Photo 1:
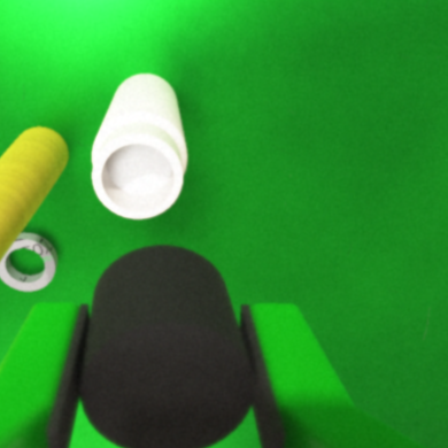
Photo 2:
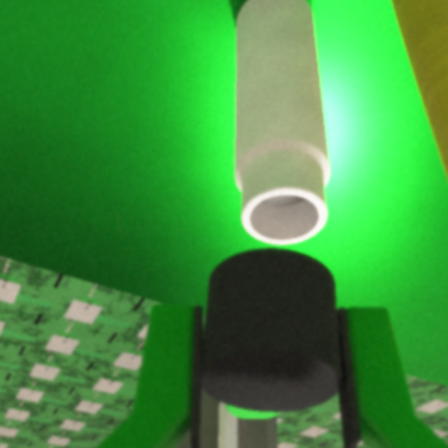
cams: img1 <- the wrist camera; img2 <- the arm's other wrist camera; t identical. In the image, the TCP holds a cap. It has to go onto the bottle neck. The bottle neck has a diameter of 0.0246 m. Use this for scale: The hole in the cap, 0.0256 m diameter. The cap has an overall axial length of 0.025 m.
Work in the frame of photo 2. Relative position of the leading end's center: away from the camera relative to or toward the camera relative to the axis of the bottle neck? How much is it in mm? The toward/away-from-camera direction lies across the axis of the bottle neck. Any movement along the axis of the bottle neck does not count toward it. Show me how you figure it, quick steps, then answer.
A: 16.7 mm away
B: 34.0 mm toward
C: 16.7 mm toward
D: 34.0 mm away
Photo 2: leading end at (271, 286), bottle neck at (284, 218)
Photo 1: leading end at (160, 303), bottle neck at (137, 178)
Let g be the gap along the axis, d the offset away from photo 2's camera, and s the offset to the right in photo 2
s ≈ -4.0 mm
In photo 2 it looks 15.4 mm out along the axis: 0.76 g + 0.65 d + 0.01 s = 15.4
In photo 1 it looks 26.4 mm out along the axis: 0.35 g - 0.91 d + 0.22 s = 26.4
Solving: g = 34.6 mm, d = -16.7 mm
So: C

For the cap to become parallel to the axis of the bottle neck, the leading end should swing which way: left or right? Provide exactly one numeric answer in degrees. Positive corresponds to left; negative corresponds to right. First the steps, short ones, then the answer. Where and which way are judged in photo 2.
Leading end at (271, 286)
20 mm back along its center line: (270, 363)
If it were straight, that would be at (273, 363)
The difference has a component of 3.6 px left
At about 4.68 px/mm, that's 3.6 / 4.68 = 0.8 mm
Its rear end leans asin(0.8 / 20) = 2° that way, so its leading end points right
So: 2

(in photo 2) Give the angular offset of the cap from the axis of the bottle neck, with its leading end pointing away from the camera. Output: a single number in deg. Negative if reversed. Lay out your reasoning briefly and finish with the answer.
If it were straight, the cap would be seen about 56° from end-on
It's seen about 55° from end-on
Its rear end leans 56 - 55 = 1° toward the camera, so its leading end points away from the camera
So: 1

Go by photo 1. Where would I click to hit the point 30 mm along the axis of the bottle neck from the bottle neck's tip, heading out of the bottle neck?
(132, 227)

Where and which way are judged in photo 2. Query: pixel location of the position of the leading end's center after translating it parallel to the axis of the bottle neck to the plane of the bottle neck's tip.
(268, 178)

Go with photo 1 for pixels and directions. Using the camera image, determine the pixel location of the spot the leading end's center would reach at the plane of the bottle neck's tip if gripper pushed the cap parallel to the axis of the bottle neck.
(159, 231)

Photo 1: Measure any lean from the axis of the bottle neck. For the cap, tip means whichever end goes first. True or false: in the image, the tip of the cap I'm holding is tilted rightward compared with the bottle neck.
False
